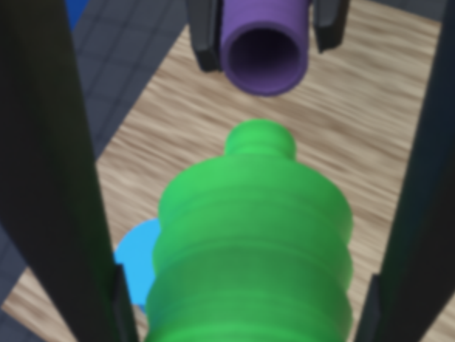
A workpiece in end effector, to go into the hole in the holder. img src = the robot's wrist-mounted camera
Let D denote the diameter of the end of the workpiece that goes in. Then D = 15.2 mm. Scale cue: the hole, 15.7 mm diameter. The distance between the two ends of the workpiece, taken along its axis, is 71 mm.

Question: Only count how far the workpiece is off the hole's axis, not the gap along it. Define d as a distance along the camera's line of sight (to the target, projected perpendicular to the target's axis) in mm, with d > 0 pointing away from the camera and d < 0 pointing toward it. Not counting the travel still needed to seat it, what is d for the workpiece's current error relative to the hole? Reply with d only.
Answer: 4.8
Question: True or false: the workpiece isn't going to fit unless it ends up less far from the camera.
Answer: True
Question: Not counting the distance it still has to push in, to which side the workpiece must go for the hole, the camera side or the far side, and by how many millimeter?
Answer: To the camera side, 4.8 mm.
